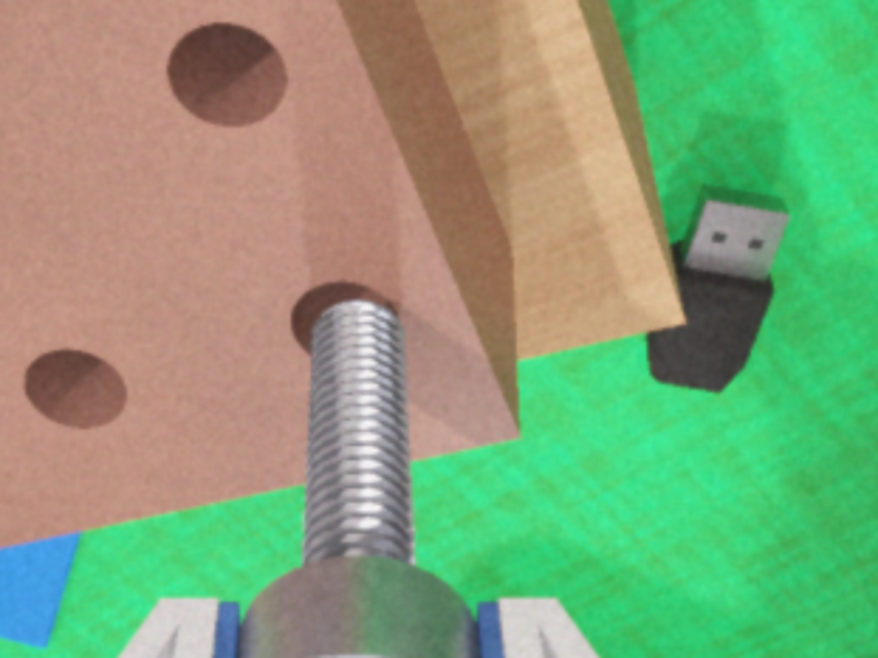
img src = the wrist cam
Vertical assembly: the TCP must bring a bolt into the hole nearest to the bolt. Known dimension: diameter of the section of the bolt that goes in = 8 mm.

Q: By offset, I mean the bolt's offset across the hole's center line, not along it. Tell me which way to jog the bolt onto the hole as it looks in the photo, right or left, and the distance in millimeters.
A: Left, 1 millimeter
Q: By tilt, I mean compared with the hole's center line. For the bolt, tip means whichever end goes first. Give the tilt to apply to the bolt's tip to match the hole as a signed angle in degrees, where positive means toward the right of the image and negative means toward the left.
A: +4°
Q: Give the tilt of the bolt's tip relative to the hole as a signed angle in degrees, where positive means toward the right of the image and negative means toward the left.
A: -4°
